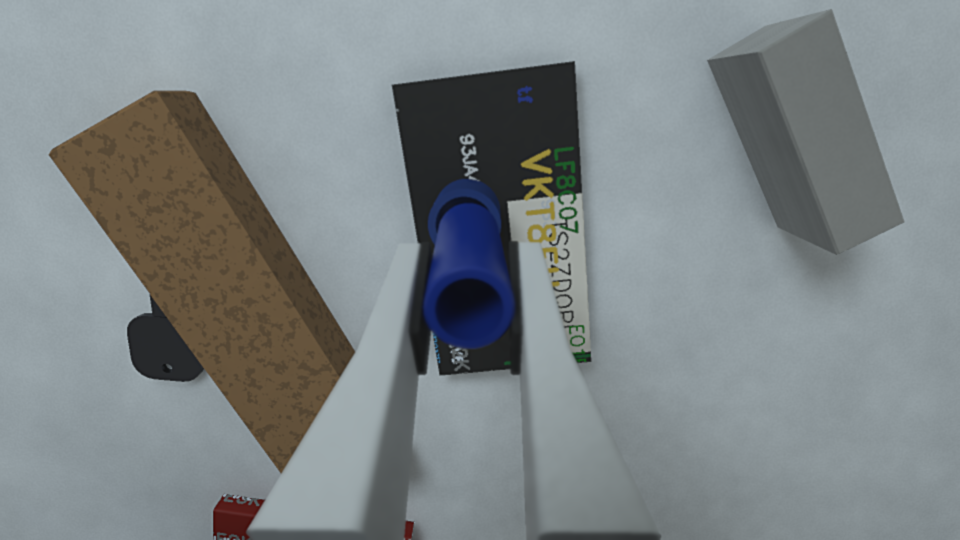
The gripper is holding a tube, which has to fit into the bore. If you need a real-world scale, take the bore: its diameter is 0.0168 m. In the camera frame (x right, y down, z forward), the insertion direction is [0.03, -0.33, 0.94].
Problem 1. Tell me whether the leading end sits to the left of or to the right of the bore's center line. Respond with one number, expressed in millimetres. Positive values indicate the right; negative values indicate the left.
2

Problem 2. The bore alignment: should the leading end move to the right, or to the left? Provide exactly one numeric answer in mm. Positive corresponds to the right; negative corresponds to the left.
-2

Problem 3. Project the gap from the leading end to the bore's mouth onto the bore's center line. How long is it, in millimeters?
Can't tell exactly when looking along the axis: about 6 to 22 mm. A look from the side would help.
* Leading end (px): [468, 232]
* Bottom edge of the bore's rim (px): [464, 252]

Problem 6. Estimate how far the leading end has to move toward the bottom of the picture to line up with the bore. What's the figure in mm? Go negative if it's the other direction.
1

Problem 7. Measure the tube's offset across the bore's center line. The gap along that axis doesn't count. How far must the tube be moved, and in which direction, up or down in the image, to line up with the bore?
1 mm down

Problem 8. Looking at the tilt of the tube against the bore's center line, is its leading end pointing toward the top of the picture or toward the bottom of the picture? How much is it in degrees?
1° up

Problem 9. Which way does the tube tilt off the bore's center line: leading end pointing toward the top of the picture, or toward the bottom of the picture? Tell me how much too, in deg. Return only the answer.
1° up
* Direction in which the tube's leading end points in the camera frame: [-0.02, -0.34, 0.94]
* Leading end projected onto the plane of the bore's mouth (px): [470, 222]
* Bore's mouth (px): [464, 225]

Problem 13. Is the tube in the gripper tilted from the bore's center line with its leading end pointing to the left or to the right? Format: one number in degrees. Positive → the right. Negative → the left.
-3

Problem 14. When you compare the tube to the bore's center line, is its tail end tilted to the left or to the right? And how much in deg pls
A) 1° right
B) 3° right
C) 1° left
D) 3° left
B
